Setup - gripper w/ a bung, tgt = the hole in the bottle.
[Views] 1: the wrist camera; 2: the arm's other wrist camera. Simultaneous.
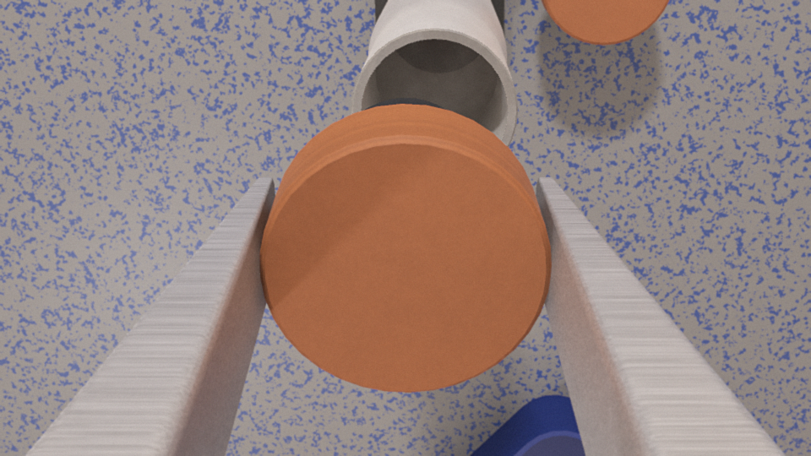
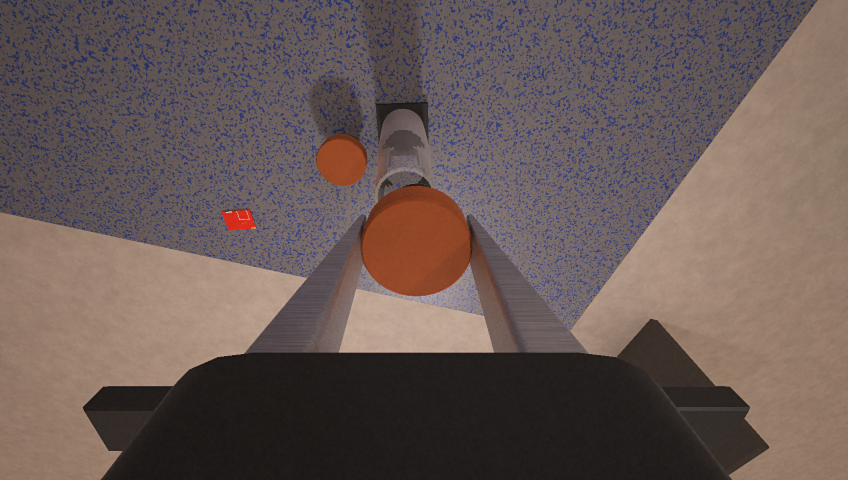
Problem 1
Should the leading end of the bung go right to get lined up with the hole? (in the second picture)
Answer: no

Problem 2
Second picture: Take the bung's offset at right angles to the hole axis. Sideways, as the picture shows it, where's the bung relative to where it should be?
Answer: Too far right

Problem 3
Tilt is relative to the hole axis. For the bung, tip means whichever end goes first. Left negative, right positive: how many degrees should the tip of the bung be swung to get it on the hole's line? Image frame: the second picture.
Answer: -2°

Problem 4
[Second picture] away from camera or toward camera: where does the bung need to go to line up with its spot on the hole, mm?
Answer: away from camera, 5 mm

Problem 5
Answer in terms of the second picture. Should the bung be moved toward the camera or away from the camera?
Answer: away from the camera

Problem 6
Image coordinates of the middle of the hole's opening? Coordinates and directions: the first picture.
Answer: (434, 112)

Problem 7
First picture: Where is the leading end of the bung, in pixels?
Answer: (405, 167)

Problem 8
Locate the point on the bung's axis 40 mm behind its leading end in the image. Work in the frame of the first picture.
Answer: (405, 257)

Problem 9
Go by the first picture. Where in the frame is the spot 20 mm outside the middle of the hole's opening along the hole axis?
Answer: (433, 135)

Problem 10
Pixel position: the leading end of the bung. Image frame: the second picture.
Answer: (416, 210)

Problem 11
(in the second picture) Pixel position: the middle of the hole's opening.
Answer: (405, 197)

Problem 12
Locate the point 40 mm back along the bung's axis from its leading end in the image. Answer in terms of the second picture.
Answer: (416, 244)

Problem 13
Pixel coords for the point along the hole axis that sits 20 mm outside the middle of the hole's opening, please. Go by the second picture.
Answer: (406, 212)

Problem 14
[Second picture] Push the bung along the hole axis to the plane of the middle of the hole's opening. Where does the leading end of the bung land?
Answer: (414, 189)

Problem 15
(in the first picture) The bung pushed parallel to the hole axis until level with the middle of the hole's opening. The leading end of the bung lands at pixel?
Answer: (410, 133)
